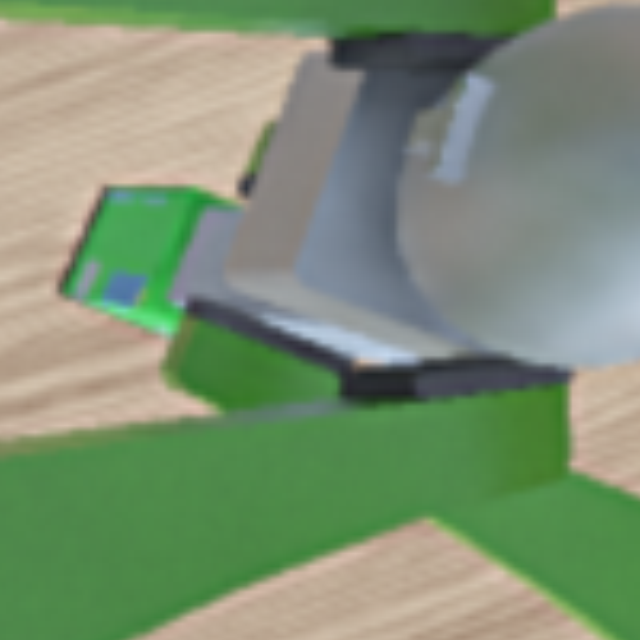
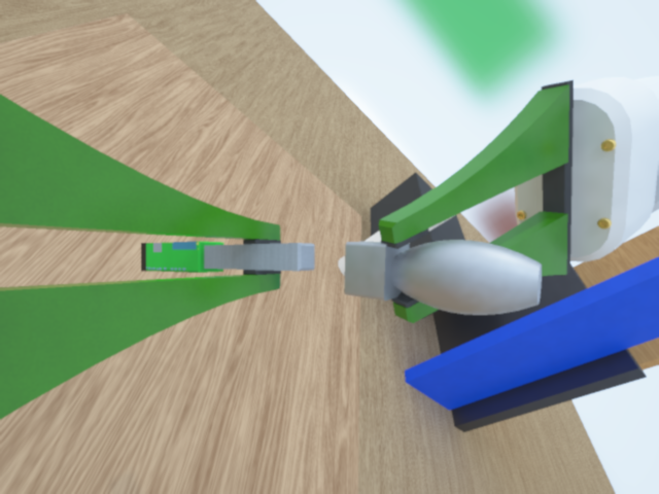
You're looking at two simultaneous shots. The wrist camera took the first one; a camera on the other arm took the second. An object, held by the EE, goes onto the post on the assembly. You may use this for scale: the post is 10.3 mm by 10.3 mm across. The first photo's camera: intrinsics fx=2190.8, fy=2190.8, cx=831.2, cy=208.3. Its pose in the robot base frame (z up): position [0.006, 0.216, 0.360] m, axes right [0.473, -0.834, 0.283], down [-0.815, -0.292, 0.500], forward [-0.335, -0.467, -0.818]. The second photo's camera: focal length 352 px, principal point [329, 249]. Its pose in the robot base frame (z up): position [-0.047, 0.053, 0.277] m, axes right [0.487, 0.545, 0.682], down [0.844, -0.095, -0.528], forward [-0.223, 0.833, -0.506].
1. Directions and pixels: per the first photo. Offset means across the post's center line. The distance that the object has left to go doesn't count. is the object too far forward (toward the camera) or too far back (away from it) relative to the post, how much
too far forward, 7 mm
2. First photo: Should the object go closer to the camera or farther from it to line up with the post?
Farther
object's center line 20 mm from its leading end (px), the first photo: [483, 197]
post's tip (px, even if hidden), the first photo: [392, 291]
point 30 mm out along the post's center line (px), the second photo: [381, 256]
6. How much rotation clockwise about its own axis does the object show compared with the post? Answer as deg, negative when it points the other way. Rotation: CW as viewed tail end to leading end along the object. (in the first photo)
-2
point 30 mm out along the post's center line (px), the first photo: [523, 306]
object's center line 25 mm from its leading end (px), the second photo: [423, 273]
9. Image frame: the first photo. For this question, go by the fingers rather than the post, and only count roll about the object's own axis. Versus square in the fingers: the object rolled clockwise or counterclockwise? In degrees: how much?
23 deg clockwise
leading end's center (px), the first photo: [374, 209]
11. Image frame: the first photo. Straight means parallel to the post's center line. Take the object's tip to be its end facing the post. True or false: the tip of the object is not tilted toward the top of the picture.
True
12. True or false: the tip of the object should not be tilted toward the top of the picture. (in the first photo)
False
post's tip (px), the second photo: [308, 256]
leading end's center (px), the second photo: [358, 266]
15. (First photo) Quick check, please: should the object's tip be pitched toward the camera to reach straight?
No
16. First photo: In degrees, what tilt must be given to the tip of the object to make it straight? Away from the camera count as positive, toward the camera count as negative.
+4°
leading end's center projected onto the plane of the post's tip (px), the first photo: [312, 208]
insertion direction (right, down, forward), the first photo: [-0.49, 0.00, 0.87]
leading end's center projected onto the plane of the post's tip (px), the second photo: [321, 266]
